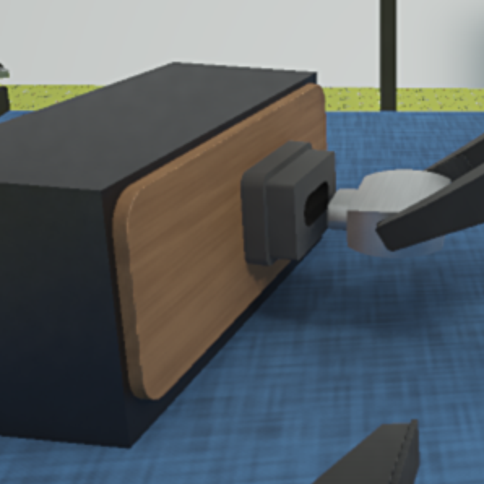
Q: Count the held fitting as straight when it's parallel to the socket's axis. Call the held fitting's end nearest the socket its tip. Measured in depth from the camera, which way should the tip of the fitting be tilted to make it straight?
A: Away from the camera

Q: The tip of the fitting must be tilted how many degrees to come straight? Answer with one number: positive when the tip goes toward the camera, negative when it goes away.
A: -6°

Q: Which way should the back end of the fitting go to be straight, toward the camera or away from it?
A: Toward the camera, by 6°.

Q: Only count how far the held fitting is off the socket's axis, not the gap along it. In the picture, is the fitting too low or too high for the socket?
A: It's too low in the picture.

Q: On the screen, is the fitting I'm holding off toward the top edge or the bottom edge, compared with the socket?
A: bottom

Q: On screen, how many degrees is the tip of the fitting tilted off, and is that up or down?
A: 3°, down

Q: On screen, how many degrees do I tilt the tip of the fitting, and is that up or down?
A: 3°, up

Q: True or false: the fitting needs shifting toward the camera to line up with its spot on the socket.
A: True
